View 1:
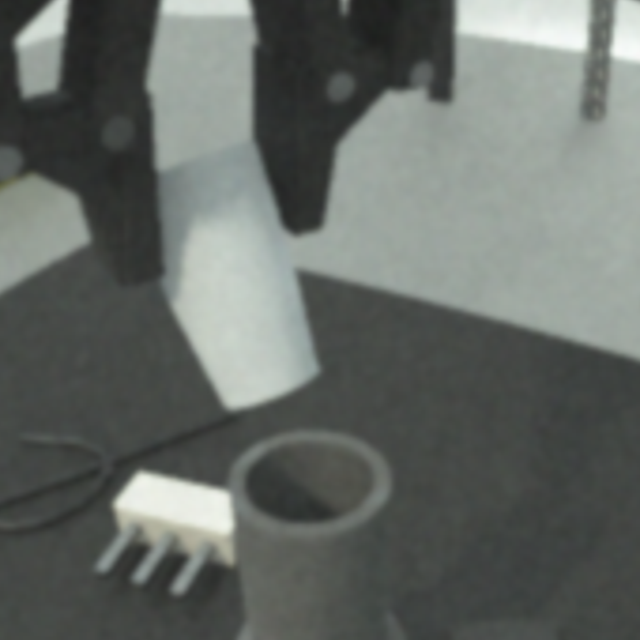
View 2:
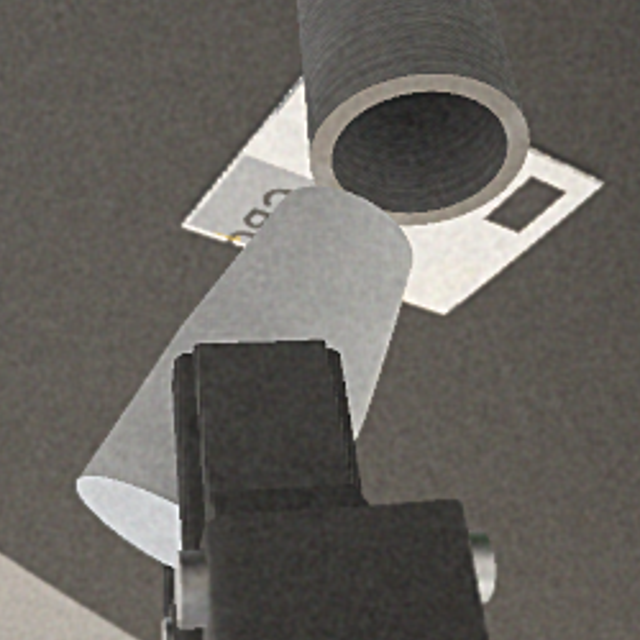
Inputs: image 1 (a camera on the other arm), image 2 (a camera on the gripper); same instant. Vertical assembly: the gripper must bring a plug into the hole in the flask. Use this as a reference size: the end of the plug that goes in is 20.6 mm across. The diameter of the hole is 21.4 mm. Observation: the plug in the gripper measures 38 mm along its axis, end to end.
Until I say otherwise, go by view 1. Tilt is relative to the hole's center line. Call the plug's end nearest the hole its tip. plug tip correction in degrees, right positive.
-16
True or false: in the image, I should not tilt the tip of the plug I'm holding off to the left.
False
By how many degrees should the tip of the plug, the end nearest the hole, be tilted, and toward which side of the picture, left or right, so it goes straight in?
16° to the left
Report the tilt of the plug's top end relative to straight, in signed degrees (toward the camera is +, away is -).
-21°
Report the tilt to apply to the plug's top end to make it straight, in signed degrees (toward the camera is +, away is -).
+21°
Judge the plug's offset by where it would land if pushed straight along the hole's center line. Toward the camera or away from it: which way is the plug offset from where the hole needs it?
Away
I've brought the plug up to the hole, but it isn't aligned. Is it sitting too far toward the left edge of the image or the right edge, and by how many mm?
The left edge, 5.1 mm
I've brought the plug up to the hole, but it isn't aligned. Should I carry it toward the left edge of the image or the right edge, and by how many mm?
The right edge, 5.1 mm
